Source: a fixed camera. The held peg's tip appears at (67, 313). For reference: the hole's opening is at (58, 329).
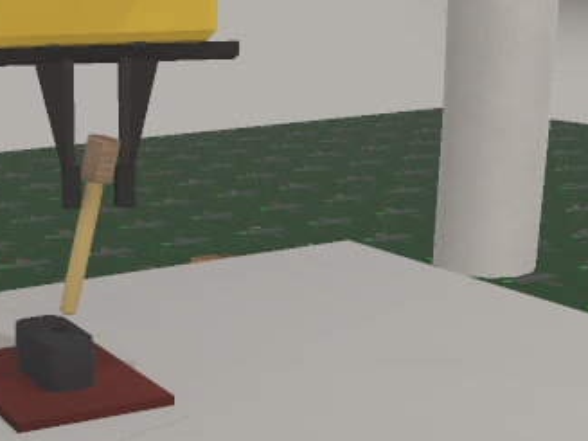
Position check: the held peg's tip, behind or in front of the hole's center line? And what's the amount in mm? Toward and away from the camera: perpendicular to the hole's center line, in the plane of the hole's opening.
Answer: Can't tell exactly from this view: somewhere between 2.0 mm behind and 13.0 mm behind. A closer look or another angle would help.
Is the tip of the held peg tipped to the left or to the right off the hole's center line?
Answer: Left
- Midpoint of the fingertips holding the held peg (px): (98, 207)
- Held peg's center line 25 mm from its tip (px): (79, 258)
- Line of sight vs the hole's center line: 72 deg
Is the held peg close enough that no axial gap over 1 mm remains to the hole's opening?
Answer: No
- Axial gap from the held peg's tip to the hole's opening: 5.5 mm
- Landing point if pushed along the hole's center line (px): (67, 325)
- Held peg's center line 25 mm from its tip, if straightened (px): (66, 256)
